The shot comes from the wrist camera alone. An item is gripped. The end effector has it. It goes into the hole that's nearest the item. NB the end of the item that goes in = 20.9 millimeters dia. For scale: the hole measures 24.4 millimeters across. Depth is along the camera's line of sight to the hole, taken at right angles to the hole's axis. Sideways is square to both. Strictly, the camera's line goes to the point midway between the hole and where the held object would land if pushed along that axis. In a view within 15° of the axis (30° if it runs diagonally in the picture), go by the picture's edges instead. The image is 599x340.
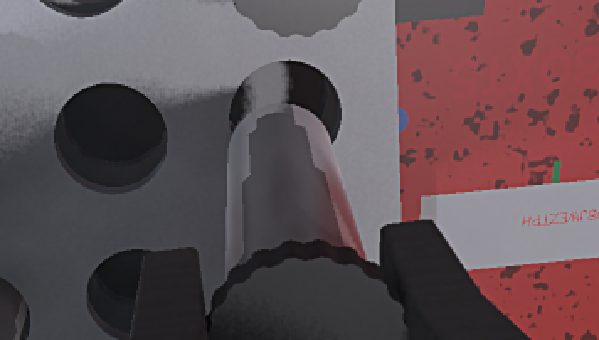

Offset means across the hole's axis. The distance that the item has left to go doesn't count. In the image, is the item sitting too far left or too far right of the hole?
Left
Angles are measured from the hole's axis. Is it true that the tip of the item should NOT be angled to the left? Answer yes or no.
no
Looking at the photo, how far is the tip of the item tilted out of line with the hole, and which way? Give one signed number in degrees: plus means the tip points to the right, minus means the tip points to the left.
4°
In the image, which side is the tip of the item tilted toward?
Right
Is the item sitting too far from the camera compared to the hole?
Yes
